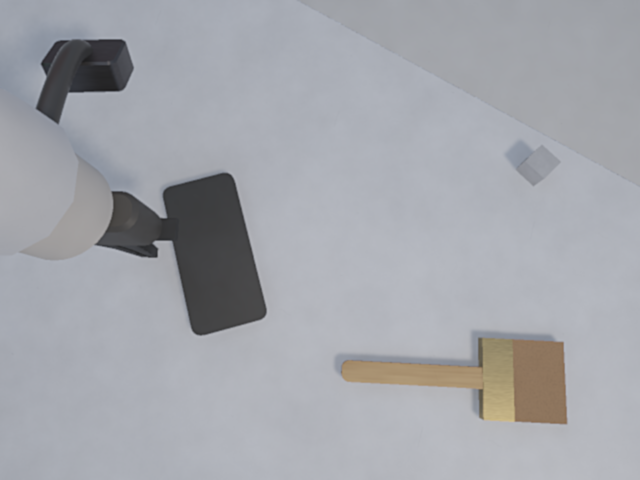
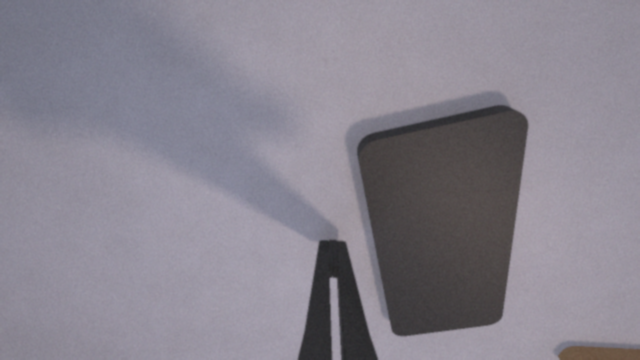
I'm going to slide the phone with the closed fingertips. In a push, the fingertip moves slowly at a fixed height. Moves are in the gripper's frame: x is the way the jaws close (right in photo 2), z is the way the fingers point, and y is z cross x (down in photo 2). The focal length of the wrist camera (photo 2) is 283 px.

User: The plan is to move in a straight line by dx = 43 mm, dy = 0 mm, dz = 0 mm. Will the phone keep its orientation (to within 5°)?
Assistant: Yes.

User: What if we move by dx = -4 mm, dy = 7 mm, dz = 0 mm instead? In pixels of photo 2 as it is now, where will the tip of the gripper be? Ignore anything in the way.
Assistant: (323, 254)
